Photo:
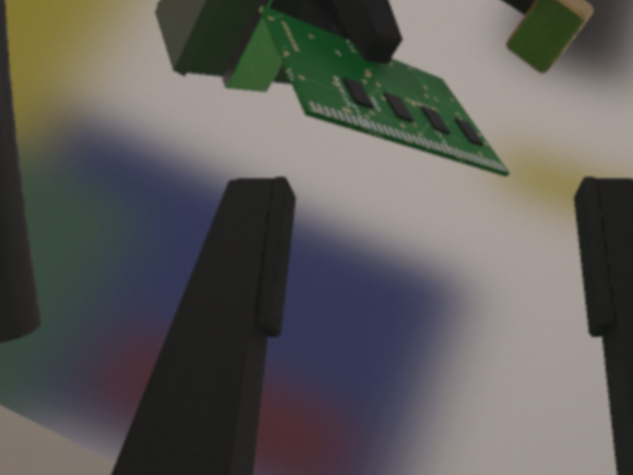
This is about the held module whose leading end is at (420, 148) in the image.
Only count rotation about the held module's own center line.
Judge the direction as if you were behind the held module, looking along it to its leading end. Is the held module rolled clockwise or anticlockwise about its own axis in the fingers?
Anticlockwise

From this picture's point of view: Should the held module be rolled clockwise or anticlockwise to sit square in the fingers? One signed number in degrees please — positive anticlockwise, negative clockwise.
8

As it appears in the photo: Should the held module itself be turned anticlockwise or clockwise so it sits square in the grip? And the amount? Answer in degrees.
Anticlockwise, 8°
